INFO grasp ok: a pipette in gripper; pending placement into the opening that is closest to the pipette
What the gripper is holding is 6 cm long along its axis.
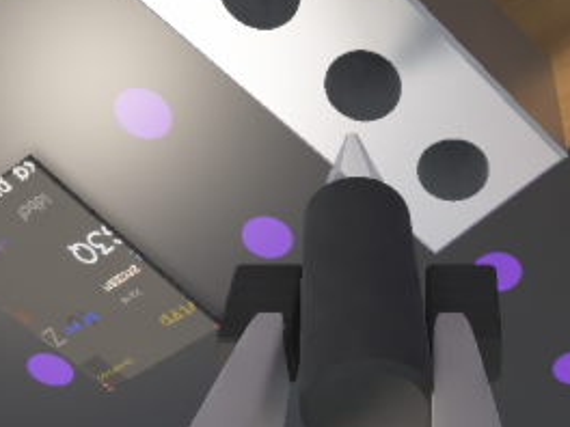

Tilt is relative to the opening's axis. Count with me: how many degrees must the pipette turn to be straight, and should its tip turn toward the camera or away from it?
3 degrees, toward the camera.
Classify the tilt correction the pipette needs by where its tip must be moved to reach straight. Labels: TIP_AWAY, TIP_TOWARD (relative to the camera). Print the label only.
TIP_TOWARD
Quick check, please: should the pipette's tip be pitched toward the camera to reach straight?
Yes
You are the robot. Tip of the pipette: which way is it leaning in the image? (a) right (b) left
b
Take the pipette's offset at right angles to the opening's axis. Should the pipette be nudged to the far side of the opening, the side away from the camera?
No
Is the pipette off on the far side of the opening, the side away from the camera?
Yes
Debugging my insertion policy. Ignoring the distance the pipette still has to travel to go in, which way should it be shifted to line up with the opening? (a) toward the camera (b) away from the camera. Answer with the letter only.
a
